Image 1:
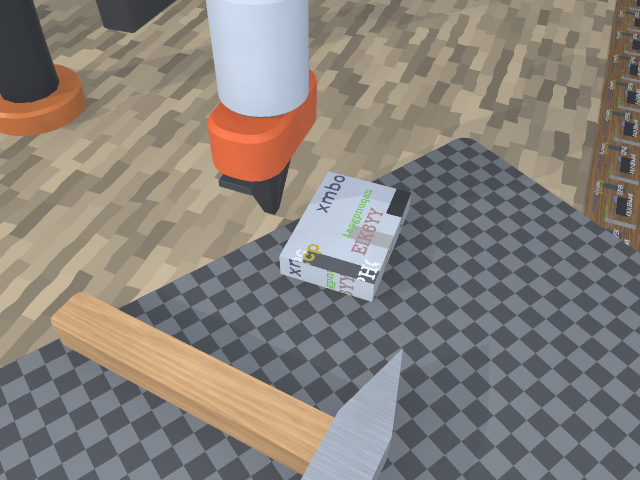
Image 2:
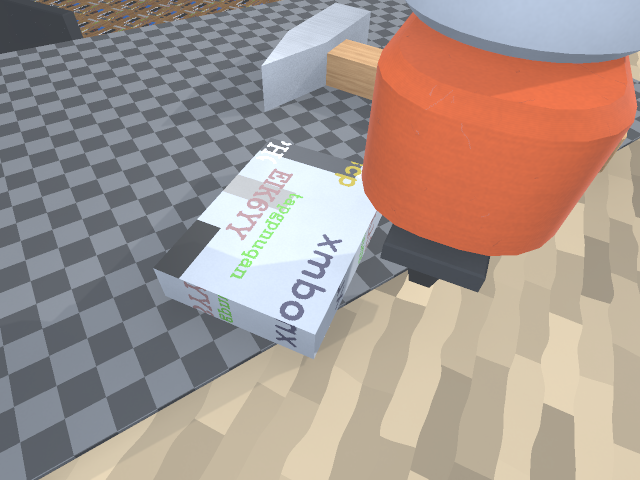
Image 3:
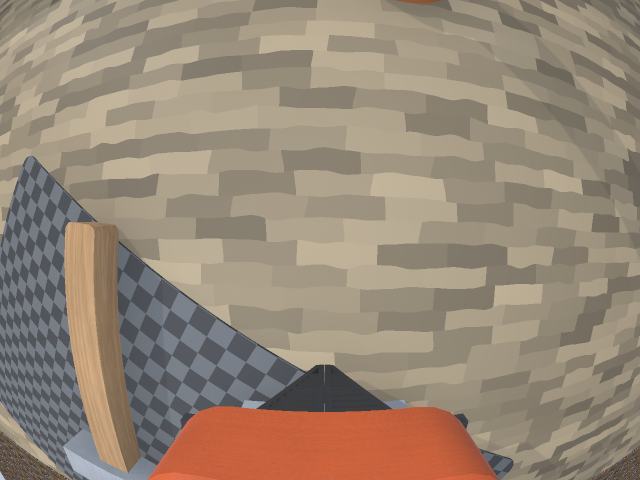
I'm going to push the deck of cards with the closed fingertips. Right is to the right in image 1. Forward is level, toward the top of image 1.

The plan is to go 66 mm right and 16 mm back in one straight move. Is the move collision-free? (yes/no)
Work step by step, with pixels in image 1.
Path of the gripper's tip: (271, 209) to (358, 225)
Height above the table: 10 mm to 10 mm
After 22 mm, a finger hits the deck of cards at (310, 201).
Answer: no
